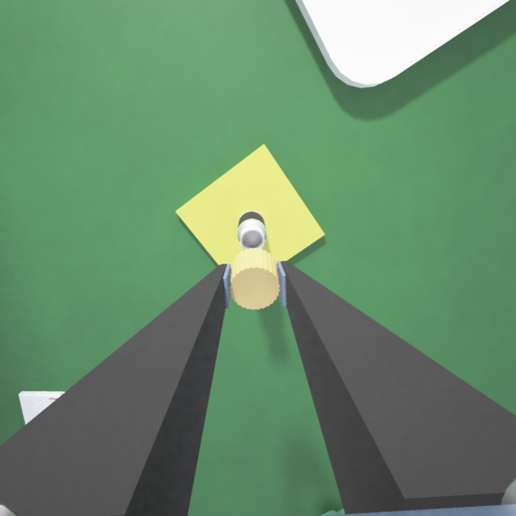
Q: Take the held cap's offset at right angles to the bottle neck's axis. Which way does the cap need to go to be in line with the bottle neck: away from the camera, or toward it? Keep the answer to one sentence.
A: It needs to go toward the camera.
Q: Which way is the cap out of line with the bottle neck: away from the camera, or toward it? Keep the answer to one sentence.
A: It is out of line away from the camera.
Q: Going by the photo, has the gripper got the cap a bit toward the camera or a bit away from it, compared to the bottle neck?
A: A bit away from the camera, 4.2 mm.
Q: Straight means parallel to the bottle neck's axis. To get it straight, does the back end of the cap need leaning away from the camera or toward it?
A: Toward the camera
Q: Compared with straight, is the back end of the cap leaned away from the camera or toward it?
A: Away from the camera
